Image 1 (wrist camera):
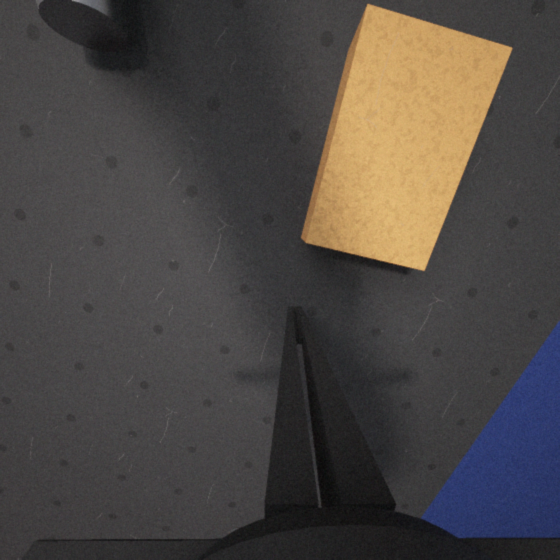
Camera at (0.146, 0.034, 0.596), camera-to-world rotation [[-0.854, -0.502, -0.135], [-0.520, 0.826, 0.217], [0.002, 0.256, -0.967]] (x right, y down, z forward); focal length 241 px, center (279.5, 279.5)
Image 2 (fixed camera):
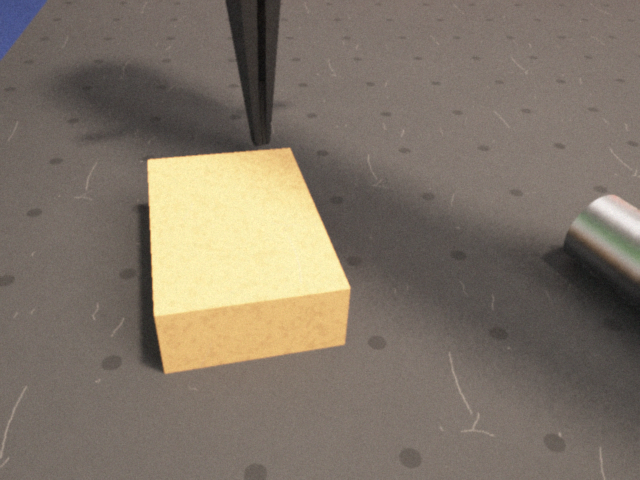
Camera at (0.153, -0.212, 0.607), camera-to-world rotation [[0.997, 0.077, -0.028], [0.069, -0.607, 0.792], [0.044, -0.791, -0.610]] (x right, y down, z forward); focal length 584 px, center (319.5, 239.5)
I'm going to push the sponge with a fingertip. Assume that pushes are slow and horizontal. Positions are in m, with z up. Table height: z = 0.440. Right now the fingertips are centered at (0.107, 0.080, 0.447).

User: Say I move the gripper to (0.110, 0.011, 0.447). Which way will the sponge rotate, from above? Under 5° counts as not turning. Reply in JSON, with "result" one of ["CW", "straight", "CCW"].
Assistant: {"result": "straight"}
